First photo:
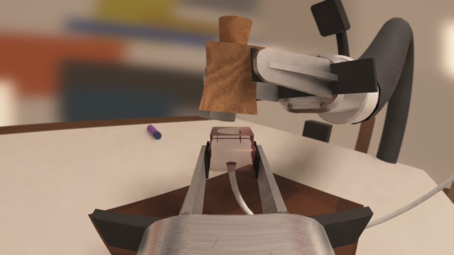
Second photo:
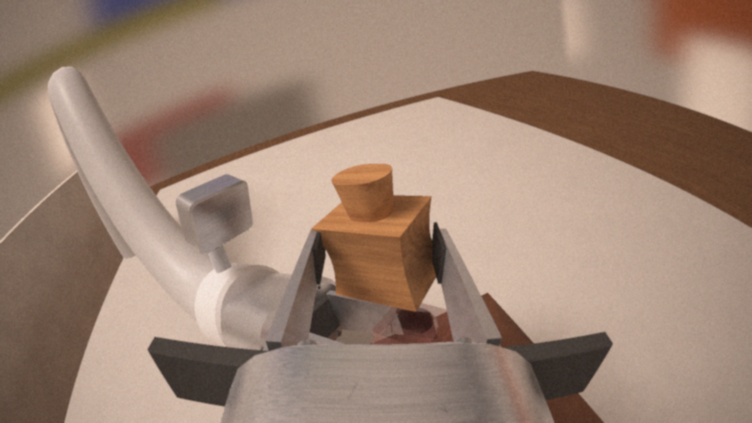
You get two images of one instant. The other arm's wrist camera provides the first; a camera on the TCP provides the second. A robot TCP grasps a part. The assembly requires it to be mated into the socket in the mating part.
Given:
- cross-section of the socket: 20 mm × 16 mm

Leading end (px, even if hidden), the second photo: [392, 292]
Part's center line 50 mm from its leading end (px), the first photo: [233, 37]
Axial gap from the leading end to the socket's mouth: 10.4 mm
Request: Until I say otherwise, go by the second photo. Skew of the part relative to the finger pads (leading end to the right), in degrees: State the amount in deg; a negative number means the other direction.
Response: 13
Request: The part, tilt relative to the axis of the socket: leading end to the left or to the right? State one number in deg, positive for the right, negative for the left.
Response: 6
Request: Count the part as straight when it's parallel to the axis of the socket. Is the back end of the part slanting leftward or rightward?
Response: It slants leftward.
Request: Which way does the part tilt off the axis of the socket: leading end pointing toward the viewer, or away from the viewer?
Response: Away
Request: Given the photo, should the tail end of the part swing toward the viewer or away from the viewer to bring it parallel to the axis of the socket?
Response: Away
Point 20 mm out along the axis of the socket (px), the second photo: [408, 287]
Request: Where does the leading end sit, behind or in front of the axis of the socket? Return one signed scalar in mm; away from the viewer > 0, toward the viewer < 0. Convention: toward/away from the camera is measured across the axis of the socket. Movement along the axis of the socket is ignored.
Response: 9.8
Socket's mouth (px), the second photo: [411, 321]
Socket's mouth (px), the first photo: [231, 130]
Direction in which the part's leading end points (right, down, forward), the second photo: [0.23, 0.87, 0.44]
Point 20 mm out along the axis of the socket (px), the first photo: [231, 101]
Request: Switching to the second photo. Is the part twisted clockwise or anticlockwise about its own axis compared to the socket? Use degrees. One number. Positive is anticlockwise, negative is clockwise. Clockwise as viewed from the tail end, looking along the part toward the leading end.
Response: 3
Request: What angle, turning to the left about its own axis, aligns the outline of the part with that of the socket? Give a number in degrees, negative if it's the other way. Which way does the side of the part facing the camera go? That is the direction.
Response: 3
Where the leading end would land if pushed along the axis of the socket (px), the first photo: [225, 134]
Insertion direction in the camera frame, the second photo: [0.12, 0.91, 0.39]
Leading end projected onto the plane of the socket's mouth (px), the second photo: [395, 309]
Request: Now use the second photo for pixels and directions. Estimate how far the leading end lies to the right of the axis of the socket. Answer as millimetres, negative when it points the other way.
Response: -7.4
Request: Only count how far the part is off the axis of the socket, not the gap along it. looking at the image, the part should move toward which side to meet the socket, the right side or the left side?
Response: the right side
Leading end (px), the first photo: [225, 118]
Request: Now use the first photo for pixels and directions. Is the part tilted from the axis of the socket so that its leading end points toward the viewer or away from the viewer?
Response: Away
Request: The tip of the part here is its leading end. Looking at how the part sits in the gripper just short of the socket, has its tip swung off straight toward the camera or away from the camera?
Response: Its tip has swung 3° away from the camera.
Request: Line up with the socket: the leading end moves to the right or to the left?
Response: Right
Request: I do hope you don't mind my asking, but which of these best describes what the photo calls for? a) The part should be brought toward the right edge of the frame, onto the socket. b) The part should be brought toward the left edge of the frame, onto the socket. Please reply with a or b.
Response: a
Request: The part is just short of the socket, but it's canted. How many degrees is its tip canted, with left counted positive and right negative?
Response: +6°
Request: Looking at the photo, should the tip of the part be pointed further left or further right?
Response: It should be pointed further right.
